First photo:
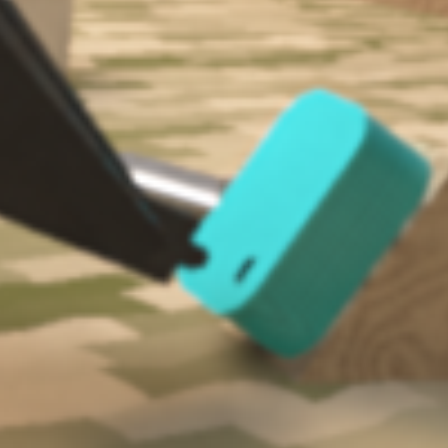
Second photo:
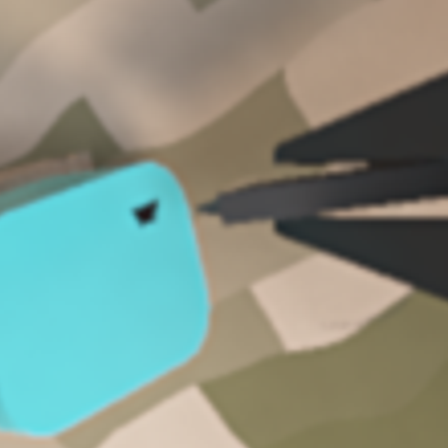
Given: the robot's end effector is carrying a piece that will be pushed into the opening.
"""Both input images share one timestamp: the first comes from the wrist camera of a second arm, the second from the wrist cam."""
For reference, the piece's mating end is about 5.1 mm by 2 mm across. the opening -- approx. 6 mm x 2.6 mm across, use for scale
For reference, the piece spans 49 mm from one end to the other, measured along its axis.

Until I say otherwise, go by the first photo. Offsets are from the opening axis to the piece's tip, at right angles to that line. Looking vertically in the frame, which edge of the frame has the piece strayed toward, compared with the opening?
The bottom edge
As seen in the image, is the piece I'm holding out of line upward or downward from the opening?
downward
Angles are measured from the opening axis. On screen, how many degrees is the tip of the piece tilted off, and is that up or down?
10°, up
